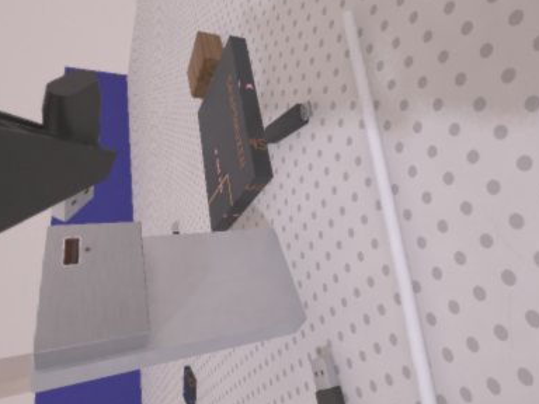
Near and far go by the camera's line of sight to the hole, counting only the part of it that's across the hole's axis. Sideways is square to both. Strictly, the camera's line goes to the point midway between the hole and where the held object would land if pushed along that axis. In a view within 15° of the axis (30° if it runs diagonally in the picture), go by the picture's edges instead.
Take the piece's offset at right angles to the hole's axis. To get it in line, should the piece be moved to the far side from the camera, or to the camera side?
To the far side from the camera, 15.1 mm.
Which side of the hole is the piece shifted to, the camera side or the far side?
The camera side, 15.1 mm.
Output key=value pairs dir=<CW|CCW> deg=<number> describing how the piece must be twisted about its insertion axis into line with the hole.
dir=CCW deg=36
